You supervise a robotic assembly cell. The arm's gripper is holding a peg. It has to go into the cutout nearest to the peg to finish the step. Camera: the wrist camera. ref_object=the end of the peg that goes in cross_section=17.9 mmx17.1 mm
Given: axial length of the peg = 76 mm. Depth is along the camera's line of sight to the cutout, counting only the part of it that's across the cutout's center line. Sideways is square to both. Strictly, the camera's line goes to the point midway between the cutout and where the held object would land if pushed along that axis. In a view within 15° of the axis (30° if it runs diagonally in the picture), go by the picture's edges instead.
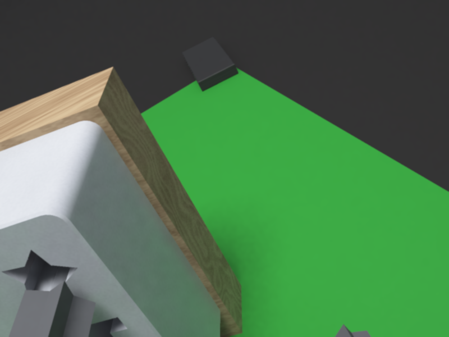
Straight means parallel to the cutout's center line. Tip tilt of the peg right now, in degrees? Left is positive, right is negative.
+2°

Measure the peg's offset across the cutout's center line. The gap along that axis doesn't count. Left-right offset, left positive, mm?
-6.0 mm

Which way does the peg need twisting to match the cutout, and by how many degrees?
Counterclockwise, 22°

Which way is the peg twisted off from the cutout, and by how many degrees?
Clockwise, 22°

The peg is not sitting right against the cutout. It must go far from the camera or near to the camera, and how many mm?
Near to the camera, by 5.1 mm.
